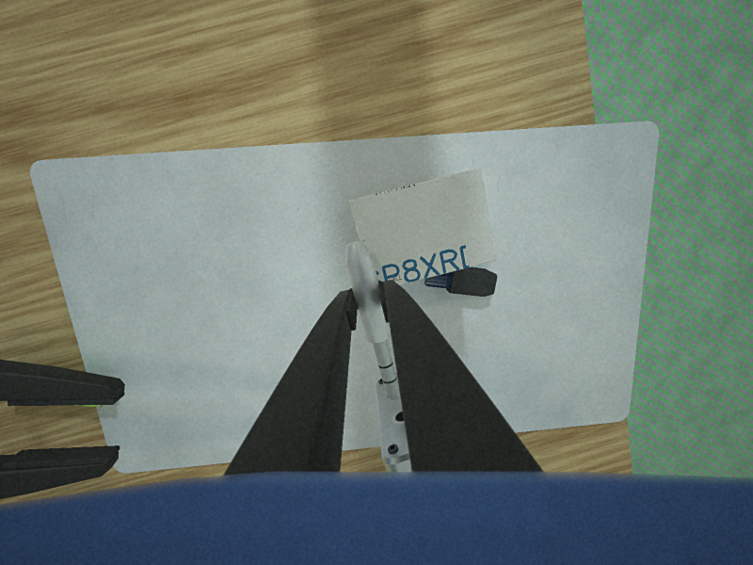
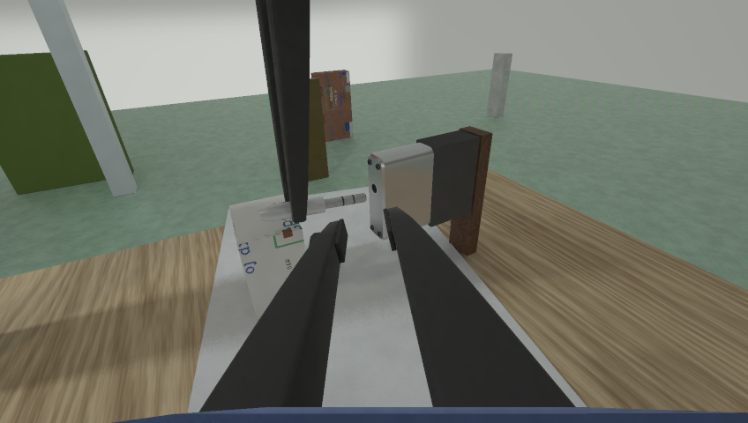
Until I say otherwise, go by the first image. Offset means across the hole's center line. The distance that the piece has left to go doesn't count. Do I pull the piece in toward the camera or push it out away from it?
Pull it in toward the camera, 4 mm.
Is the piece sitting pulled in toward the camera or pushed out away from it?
Pushed out away from the camera, 4 mm.
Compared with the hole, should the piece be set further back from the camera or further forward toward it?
Further forward
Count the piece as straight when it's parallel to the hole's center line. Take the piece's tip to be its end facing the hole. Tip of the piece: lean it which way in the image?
Right
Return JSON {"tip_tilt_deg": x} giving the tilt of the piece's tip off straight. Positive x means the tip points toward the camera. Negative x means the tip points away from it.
{"tip_tilt_deg": -4}
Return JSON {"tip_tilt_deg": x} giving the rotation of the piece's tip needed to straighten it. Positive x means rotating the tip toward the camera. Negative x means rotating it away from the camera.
{"tip_tilt_deg": 4}
